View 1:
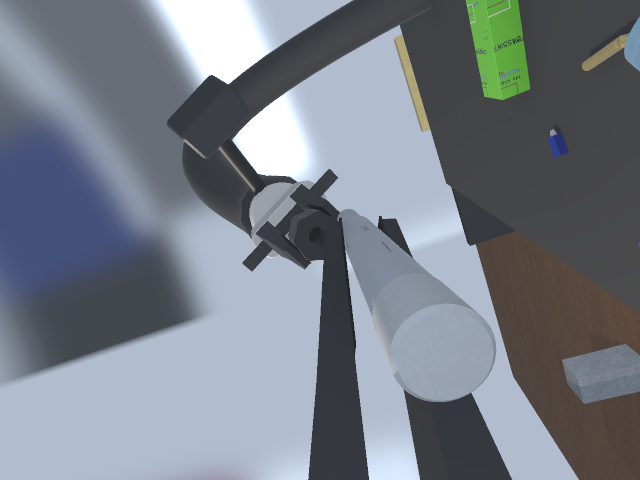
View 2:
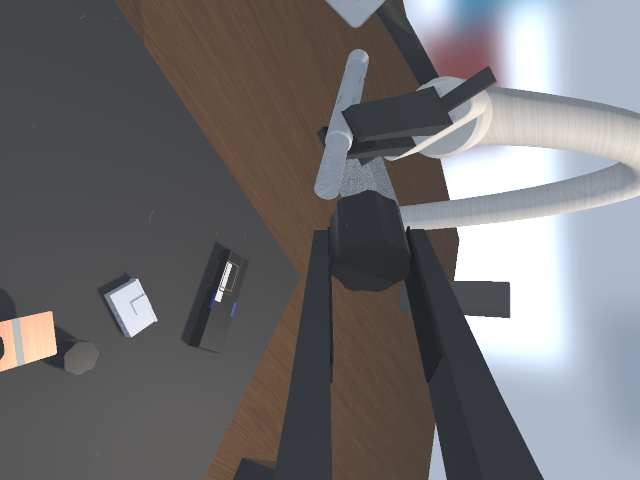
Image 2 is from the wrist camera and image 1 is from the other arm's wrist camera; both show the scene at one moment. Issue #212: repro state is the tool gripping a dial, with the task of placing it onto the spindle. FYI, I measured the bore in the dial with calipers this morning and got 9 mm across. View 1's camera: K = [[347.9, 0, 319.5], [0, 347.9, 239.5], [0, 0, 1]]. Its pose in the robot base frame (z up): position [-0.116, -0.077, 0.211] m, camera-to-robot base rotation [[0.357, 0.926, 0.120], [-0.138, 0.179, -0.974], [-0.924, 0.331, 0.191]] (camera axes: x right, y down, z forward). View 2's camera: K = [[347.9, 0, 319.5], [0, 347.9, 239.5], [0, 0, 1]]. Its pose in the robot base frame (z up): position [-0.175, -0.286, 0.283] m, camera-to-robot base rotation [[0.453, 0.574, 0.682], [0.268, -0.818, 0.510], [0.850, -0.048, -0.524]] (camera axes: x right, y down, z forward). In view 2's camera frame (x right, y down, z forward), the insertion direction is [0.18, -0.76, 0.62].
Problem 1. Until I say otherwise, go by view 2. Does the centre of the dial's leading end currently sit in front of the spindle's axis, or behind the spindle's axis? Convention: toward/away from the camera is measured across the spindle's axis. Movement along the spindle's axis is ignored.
in front
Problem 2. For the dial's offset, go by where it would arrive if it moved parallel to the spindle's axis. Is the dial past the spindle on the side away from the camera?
No
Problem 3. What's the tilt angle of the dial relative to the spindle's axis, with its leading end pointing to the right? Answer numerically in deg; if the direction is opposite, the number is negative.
-9
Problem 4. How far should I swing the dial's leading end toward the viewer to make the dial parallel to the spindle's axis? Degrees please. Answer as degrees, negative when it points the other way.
+7
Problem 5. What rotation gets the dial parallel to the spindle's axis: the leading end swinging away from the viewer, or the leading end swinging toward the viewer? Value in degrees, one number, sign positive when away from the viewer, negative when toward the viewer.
-7
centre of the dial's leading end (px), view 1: (319, 236)
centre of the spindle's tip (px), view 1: (348, 220)
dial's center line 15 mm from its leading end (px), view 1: (312, 232)
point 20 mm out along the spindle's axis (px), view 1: (344, 213)
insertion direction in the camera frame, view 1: [0.02, 0.19, -0.98]
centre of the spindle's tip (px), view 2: (326, 190)
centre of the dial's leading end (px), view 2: (364, 217)
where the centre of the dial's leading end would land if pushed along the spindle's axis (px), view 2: (368, 190)
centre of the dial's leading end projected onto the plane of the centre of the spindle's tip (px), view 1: (319, 242)
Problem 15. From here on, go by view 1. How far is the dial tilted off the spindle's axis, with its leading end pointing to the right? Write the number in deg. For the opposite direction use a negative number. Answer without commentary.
+11
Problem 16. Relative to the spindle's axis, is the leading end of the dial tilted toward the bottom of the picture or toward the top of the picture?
up
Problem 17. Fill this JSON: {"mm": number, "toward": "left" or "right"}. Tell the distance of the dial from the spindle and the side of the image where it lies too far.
{"mm": 11.1, "toward": "left"}
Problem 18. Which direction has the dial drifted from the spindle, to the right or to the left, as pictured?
It has drifted to the left.
